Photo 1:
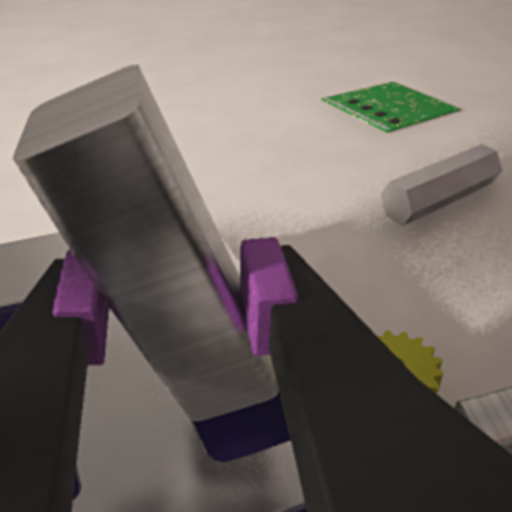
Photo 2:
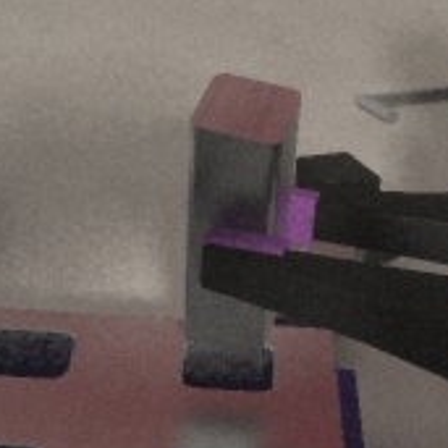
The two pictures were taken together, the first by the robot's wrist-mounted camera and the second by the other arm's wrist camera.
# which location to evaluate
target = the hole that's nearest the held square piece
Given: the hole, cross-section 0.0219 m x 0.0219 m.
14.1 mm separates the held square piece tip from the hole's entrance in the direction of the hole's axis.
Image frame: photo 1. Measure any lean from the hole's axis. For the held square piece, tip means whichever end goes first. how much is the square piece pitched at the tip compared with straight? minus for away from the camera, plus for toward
-6.2°
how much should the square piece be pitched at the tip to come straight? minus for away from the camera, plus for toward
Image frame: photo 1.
+6.2°
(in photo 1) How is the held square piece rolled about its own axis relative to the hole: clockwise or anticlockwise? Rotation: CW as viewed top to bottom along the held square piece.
Clockwise
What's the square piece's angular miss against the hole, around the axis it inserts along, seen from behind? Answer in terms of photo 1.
14.7 degrees clockwise
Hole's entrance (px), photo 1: [243, 412]
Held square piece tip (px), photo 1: [228, 373]
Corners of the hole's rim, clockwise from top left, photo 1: [181, 393], [269, 366], [310, 431], [213, 465]
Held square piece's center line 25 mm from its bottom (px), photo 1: [181, 293]
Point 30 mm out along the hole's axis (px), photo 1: [242, 312]
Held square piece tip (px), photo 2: [231, 319]
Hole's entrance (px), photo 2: [228, 364]
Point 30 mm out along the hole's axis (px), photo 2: [237, 253]
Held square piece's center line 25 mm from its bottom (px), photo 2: [237, 243]
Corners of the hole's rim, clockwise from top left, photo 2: [186, 338], [273, 344], [274, 391], [180, 385]
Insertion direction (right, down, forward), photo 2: [-0.10, 0.92, 0.38]
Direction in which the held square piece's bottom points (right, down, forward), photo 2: [-0.09, 0.75, 0.65]
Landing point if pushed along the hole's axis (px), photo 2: [227, 371]
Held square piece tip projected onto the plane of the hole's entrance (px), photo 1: [230, 416]
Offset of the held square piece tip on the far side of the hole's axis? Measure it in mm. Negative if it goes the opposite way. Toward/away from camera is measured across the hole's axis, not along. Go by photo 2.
-3.1
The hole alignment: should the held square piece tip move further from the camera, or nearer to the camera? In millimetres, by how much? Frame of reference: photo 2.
3.1 mm further
